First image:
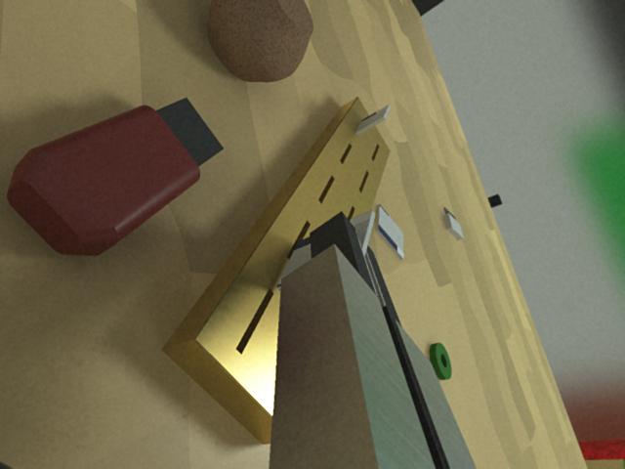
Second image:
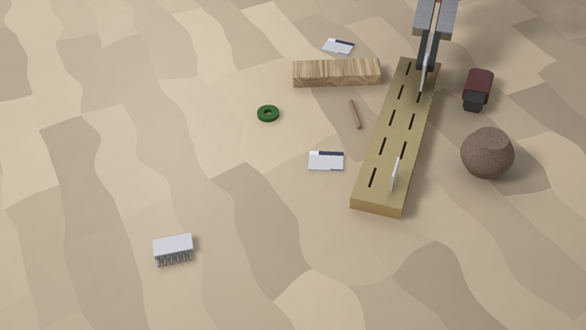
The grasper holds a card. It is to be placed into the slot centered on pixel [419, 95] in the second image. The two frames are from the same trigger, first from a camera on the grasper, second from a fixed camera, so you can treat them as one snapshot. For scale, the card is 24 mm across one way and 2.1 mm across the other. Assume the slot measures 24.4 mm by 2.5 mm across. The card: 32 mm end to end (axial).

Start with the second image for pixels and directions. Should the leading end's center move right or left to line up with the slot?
left

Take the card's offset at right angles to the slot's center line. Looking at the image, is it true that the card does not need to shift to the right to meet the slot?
Yes

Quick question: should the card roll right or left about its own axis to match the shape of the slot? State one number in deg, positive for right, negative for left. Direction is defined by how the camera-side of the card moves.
-3

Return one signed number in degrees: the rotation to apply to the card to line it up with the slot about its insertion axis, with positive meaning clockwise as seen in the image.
3

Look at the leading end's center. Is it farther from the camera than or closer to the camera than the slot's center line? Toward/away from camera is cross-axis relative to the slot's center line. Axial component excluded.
farther

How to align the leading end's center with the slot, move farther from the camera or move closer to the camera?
closer

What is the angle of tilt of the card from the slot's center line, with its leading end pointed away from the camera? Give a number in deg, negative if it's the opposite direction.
-1
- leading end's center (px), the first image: [289, 265]
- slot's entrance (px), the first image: [299, 239]
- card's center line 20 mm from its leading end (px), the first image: [336, 246]
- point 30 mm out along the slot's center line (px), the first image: [367, 210]
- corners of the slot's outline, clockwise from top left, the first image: [307, 219], [310, 224], [290, 261], [286, 256]
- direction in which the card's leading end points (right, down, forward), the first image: [-0.77, 0.33, 0.54]
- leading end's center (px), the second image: [422, 84]
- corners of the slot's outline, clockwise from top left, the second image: [420, 87], [422, 88], [418, 103], [416, 102]
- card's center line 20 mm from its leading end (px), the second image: [424, 68]
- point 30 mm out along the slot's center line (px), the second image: [423, 70]
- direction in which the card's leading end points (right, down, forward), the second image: [0.03, 0.70, 0.71]
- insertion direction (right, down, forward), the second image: [0.03, 0.69, 0.72]
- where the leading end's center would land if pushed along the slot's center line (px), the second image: [421, 85]
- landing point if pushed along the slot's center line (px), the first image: [286, 266]
